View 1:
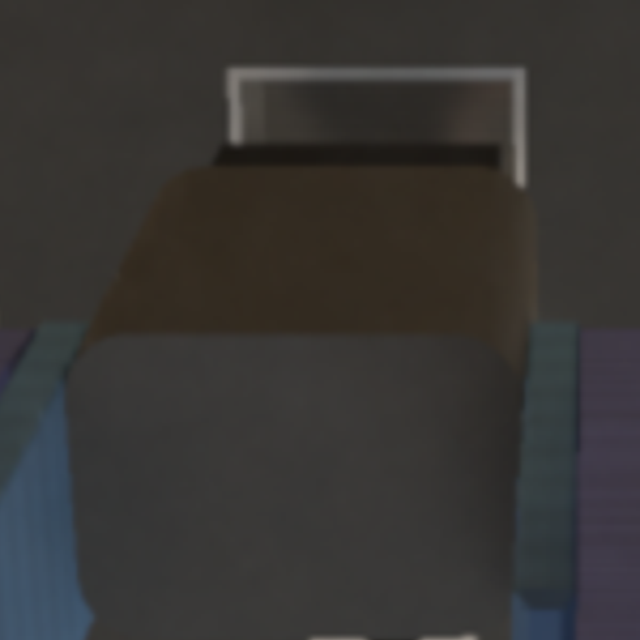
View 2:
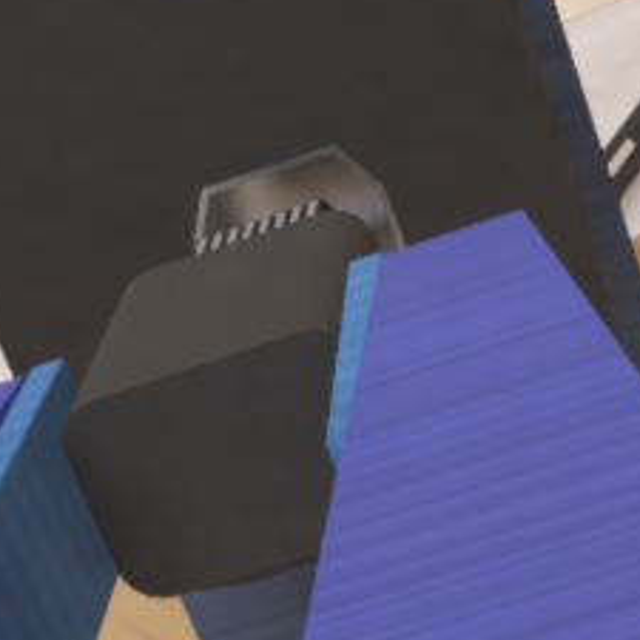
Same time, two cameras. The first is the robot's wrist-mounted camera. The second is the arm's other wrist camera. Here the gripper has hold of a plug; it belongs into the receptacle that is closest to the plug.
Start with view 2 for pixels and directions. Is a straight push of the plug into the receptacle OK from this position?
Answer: Yes. It's lined up and straight, so guide it straight in.

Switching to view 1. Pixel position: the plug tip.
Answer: [364, 229]

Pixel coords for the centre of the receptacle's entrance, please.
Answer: [379, 168]

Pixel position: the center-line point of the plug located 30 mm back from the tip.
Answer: [301, 471]

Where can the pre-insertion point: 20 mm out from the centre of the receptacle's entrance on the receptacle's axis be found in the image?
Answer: [346, 294]

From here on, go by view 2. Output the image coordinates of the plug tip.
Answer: [281, 276]

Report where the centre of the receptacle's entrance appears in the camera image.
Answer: [293, 232]

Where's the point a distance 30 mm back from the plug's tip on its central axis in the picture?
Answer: [239, 454]

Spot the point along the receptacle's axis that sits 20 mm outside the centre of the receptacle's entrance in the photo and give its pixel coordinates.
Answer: [270, 325]

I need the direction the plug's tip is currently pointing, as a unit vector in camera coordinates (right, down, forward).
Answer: [0.00, -0.37, 0.93]

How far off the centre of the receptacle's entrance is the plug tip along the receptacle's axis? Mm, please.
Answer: 10.2 mm

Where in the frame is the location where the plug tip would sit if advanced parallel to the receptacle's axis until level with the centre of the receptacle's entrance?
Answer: [292, 232]

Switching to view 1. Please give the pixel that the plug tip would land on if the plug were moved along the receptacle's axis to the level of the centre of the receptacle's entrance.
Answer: [380, 169]
